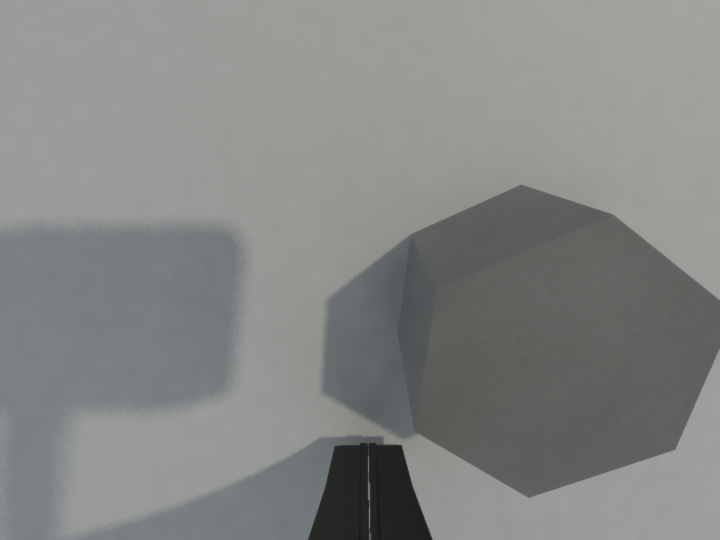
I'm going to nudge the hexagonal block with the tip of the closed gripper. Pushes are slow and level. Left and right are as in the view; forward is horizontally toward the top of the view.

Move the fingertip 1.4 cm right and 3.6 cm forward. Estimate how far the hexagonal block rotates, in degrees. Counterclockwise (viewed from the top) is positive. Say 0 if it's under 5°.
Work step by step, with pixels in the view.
The push goes from (368, 457) to (433, 332).
In the view, it goes mostly up.
The center of mass is at (524, 327). Projected to the push's height, it's at (506, 304).
The push's line passes left of the center of mass.
Pushing up, left of the center of mass, turns it clockwise.
Answer: -8

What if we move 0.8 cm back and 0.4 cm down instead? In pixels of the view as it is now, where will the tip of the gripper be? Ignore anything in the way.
(367, 469)
